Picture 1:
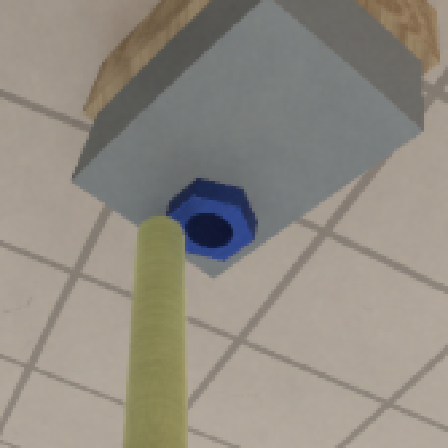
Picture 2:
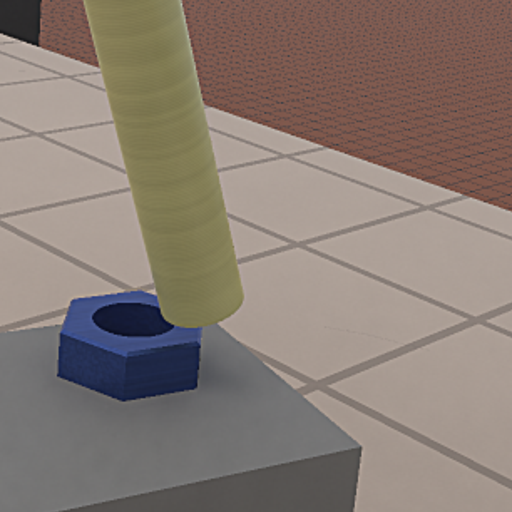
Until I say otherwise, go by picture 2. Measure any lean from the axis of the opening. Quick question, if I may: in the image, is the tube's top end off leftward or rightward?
It is off 16° leftward.
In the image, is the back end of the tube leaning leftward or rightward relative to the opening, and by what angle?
Leftward, 16°
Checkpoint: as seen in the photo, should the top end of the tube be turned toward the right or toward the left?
right
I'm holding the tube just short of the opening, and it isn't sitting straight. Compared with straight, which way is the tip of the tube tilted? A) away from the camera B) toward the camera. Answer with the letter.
A
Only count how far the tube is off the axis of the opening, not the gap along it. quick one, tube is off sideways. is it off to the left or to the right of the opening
to the right
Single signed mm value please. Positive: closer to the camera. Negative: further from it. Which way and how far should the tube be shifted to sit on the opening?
-5
